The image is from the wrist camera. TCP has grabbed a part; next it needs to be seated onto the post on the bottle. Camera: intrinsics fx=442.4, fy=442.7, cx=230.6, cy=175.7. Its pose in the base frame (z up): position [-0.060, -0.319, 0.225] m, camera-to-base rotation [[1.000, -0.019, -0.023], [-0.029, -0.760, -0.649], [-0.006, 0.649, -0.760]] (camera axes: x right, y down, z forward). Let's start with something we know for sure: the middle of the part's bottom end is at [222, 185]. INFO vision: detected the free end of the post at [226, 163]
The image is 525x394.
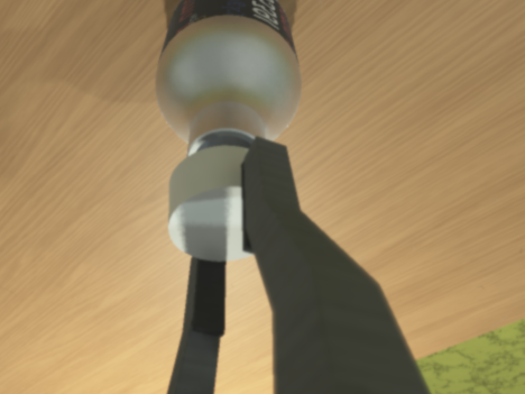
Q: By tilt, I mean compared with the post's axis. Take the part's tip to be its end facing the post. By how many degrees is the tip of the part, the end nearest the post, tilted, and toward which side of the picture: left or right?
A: 5.8° to the left
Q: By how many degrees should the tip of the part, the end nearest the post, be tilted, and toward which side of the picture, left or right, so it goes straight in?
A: 5.8° to the right
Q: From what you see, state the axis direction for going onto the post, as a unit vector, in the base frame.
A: [0.00, 0.00, -1.00]
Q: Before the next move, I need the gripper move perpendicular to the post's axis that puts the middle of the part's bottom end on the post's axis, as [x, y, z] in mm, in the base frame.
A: [1.2, -0.7, 0.0]
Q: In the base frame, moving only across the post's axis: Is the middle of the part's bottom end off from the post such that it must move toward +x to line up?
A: yes
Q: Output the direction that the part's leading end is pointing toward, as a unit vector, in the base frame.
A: [-0.10, 0.08, -0.99]
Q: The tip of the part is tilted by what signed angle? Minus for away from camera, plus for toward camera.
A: +4.1°
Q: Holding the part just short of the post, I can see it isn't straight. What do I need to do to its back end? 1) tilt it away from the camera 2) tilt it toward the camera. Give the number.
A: 2
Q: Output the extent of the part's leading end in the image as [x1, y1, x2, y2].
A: [169, 145, 275, 219]
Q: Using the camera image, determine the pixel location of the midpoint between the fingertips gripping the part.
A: [233, 209]
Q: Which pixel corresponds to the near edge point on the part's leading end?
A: [223, 144]
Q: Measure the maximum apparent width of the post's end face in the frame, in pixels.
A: 78
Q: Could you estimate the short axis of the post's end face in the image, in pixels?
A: 61
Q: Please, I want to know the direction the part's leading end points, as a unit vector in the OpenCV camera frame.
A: [-0.09, -0.70, 0.71]
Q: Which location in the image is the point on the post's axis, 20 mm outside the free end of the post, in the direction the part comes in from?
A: [226, 202]
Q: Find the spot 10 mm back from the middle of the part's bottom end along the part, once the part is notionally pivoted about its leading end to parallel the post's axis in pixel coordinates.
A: [221, 206]
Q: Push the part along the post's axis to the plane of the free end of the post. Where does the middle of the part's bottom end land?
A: [223, 161]
